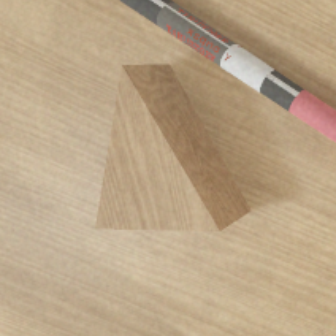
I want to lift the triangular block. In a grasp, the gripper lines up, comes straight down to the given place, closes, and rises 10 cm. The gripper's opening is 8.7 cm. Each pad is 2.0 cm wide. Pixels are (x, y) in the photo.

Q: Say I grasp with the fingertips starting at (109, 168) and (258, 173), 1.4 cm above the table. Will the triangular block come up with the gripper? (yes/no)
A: yes
